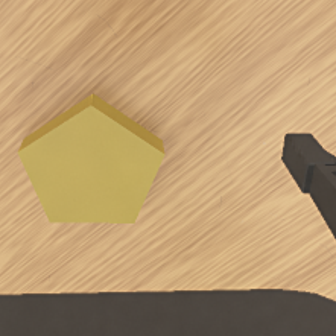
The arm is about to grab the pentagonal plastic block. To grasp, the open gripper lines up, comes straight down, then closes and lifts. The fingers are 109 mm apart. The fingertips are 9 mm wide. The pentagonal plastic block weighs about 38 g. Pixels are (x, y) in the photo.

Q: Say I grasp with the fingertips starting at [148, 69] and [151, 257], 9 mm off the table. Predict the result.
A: It slips out as the fingers close.
